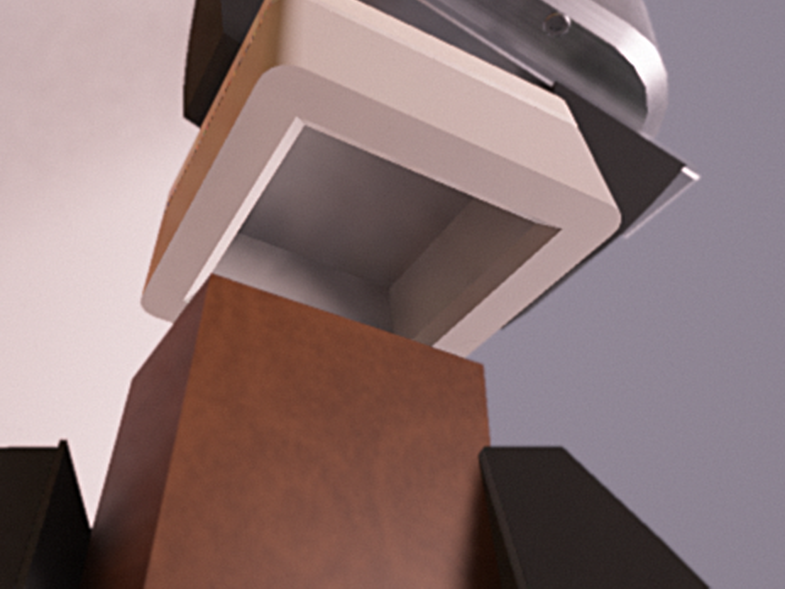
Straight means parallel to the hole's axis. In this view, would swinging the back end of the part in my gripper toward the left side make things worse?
Yes

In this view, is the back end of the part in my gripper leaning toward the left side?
Yes

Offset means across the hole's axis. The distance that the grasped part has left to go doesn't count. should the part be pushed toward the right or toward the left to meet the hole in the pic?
toward the right

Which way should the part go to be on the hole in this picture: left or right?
right

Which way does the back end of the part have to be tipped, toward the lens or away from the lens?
Toward the lens

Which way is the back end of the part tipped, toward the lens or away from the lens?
Away from the lens

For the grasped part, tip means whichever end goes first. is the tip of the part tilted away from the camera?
no

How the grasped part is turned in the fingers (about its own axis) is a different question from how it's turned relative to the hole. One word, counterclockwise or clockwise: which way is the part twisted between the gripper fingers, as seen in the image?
clockwise

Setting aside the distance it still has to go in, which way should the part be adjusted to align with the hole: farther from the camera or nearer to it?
Farther

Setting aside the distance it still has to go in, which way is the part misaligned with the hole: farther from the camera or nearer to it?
Nearer
